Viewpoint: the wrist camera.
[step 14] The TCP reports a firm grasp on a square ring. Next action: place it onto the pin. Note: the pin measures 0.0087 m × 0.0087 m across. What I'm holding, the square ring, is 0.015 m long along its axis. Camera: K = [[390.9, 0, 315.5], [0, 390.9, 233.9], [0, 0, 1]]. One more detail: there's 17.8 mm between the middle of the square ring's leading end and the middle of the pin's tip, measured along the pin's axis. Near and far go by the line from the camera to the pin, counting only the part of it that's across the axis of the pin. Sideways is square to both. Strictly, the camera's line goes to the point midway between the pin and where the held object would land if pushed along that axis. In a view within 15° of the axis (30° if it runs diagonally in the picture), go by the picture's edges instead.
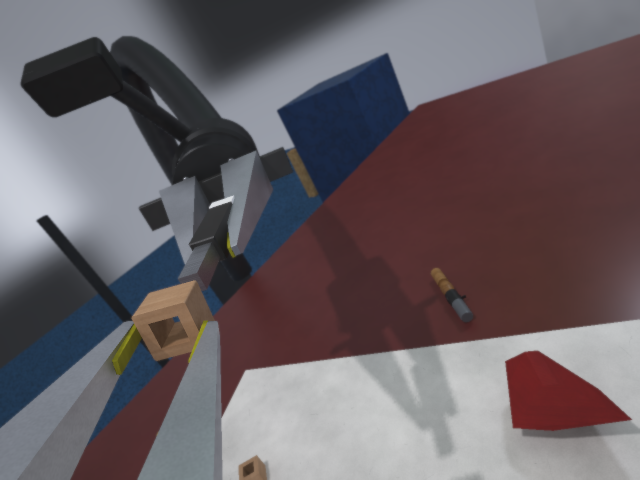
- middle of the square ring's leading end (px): [182, 307]
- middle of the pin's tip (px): [192, 284]
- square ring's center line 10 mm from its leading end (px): [174, 323]
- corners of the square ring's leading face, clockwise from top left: [147, 293], [196, 279], [215, 321], [169, 334]
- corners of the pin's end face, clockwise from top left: [177, 278], [197, 272], [207, 289], [188, 295]
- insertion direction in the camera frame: [0.00, -0.47, 0.88]
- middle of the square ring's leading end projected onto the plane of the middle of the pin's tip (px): [195, 279]
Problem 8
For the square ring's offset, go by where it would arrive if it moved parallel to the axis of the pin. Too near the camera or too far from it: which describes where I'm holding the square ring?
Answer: Too near the camera.
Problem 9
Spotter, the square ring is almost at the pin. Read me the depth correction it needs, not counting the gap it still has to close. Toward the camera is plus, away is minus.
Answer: -2.8 mm
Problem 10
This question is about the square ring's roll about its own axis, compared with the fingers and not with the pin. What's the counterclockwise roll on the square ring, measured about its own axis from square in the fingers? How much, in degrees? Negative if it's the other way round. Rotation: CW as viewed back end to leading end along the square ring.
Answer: +16
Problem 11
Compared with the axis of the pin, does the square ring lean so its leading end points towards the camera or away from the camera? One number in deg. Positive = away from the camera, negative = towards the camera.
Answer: +6
